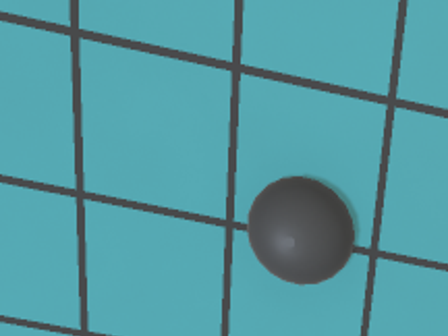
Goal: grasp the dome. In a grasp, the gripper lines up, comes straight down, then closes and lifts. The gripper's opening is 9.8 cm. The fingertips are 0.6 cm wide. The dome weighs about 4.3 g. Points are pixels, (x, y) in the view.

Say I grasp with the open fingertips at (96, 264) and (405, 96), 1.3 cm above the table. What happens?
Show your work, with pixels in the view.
Way in: clear.
Between the pads: nothing. They close 0.7 cm to the side of it.
Answer: The fingers miss it, and close on air.
